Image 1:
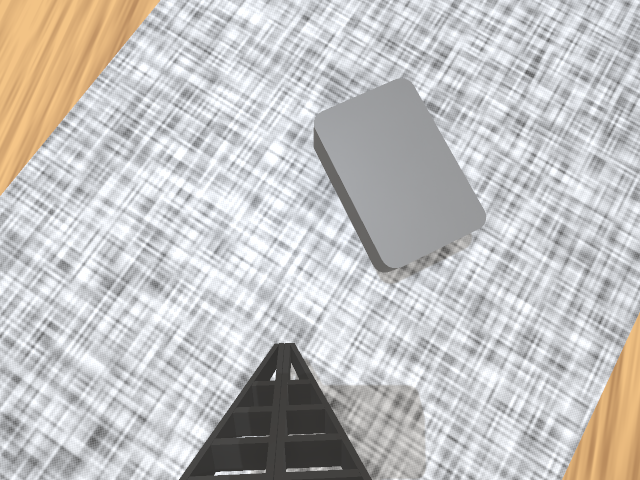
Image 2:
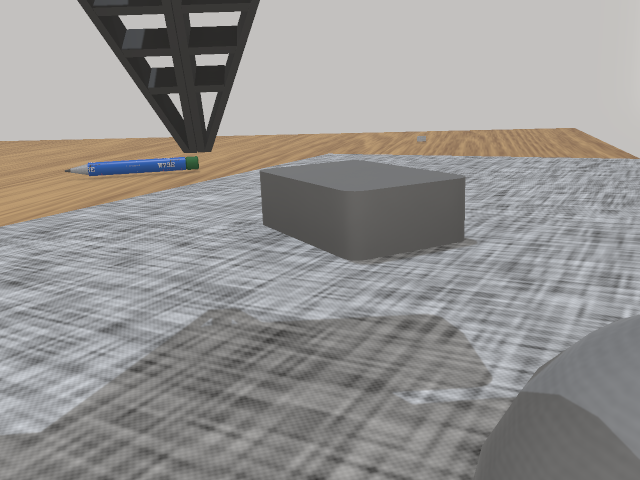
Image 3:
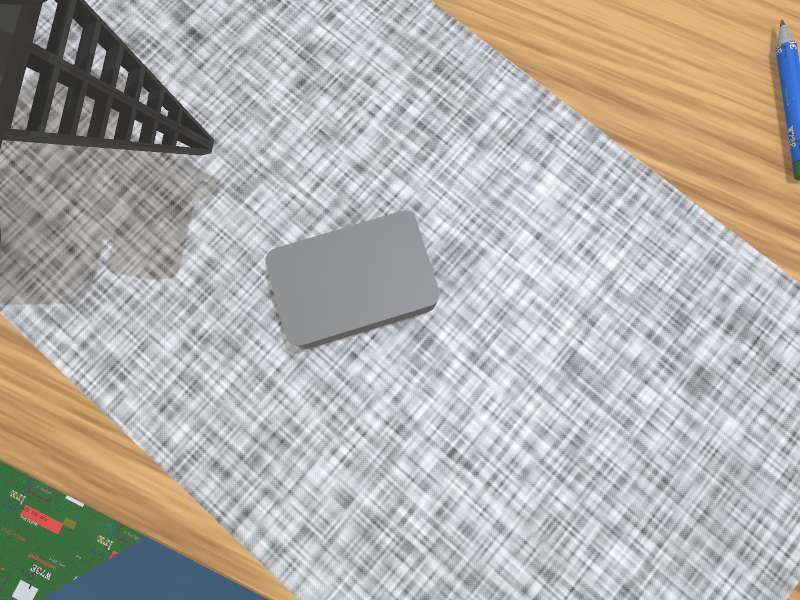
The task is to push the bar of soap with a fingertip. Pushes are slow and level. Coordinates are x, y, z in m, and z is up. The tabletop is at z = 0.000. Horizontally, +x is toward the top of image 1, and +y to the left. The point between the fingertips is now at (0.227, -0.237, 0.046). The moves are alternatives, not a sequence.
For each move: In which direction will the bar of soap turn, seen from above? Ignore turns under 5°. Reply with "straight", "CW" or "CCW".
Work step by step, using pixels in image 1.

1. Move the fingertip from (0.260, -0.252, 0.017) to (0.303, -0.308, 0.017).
Center of mass: (392, 177)
Path: (323, 271) to (435, 185)
Looking along the push, its line passes 0.016 m right of the center of mass.
Pushing on the right turns it counterclockwise.
Answer: CCW

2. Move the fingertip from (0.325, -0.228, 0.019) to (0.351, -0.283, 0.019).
Center of mass: (392, 177)
Path: (274, 139) to (383, 91)
Looking along the push, its line passes 0.041 m left of the center of mass.
Pushing on the left turns it clockwise.
Answer: CW

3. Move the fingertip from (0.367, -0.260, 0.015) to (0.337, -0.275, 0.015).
Center of mass: (392, 177)
Path: (338, 67) to (367, 121)
Looking along the push, its line passes 0.001 m left of the center of mass.
That leaves almost no lever to turn it.
Answer: straight

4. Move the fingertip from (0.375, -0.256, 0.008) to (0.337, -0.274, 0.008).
Center of mass: (392, 177)
Path: (328, 62) to (363, 127)
The line of the push goes through the center of mass.
That leaves almost no lever to turn it.
Answer: straight
